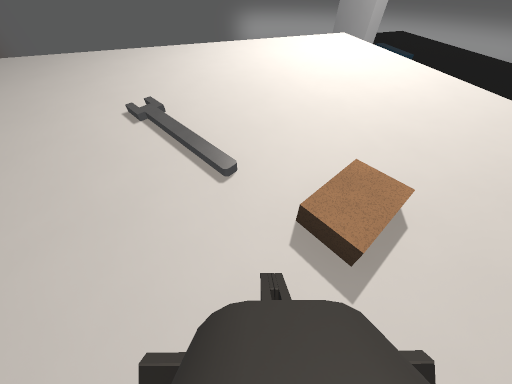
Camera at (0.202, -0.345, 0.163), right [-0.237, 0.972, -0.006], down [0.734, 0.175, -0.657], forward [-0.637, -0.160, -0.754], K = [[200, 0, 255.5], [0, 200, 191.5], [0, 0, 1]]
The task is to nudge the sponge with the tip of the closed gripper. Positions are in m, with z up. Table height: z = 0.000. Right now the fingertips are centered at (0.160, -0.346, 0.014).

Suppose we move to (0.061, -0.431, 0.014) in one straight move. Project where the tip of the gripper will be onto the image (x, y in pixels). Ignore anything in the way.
(210, 172)

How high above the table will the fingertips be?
0.014 m

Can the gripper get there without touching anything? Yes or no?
Yes

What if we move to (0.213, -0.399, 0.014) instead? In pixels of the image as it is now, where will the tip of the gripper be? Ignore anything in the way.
(161, 360)

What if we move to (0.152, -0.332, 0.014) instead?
(292, 281)

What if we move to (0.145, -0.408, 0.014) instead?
(197, 248)
